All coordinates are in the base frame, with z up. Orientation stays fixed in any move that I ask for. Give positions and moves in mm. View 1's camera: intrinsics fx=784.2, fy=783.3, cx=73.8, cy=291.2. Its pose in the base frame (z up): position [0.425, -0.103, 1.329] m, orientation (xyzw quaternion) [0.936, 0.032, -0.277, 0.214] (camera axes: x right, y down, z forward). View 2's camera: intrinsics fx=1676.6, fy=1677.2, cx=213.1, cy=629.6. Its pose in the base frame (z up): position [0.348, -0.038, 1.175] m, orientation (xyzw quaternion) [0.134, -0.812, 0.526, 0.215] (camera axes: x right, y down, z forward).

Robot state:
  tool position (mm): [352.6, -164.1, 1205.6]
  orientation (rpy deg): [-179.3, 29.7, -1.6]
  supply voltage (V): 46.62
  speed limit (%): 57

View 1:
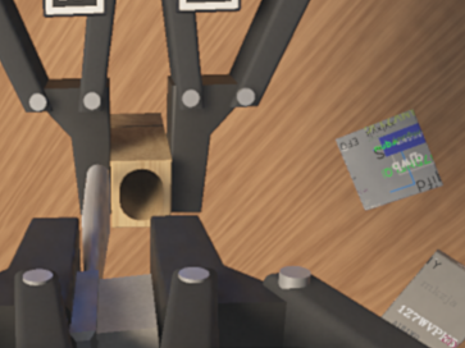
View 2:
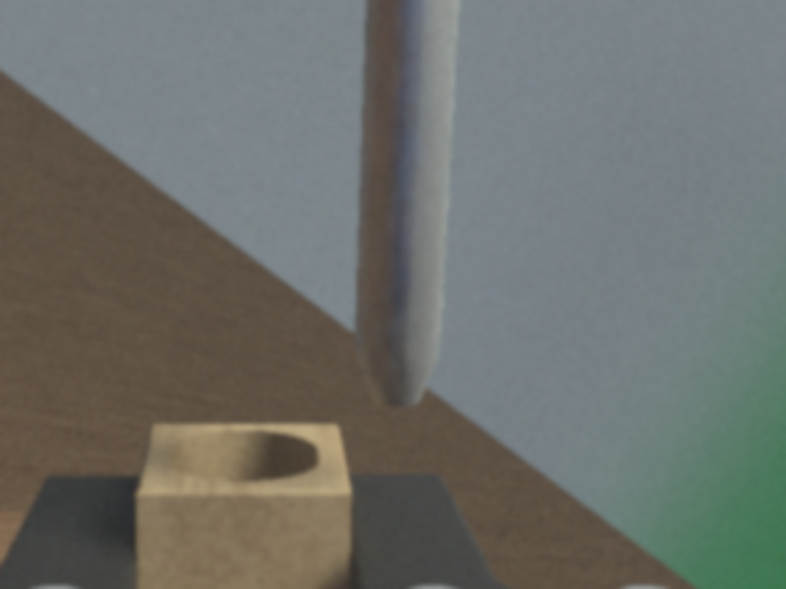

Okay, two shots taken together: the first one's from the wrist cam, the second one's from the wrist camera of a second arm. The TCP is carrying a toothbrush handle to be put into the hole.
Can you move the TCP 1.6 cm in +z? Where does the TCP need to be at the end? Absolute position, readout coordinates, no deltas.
[352.6, -164.1, 1221.6]
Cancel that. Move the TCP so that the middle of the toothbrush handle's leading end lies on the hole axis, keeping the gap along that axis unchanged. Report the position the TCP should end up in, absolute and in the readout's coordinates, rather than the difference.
[362.5, -172.4, 1199.6]
